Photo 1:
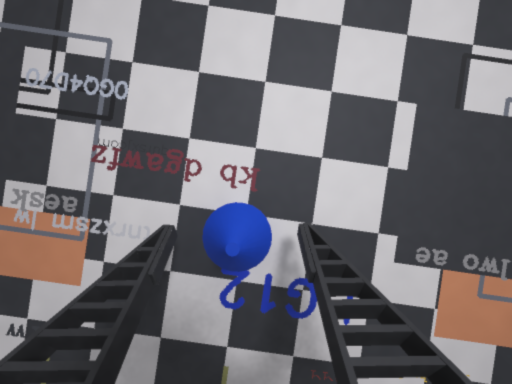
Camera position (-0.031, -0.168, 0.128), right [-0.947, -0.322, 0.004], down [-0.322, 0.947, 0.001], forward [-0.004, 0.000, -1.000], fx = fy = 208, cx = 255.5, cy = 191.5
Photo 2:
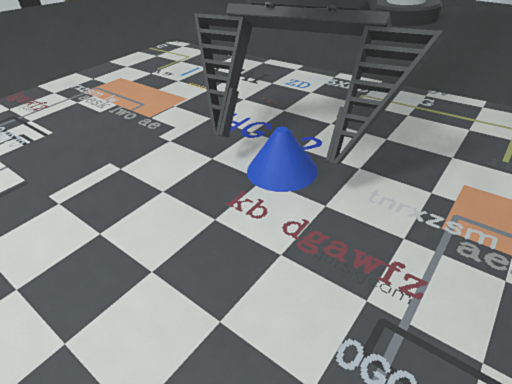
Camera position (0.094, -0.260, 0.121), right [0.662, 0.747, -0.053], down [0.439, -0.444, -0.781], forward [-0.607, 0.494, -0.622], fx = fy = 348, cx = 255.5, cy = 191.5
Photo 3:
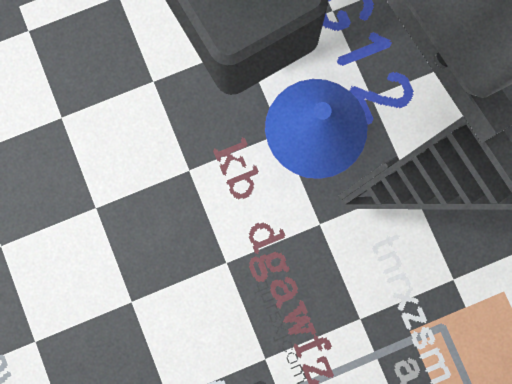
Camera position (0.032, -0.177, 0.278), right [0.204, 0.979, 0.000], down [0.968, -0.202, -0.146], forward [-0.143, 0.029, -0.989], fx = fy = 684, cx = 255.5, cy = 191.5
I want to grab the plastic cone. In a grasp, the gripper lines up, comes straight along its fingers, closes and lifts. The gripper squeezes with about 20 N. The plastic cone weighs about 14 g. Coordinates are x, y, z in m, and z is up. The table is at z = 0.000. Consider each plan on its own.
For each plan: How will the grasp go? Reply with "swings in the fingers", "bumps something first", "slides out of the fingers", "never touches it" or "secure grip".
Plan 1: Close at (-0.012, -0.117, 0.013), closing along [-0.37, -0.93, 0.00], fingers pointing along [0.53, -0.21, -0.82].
bumps something first
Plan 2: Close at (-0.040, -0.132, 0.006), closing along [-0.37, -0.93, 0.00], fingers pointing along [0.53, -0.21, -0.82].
slides out of the fingers
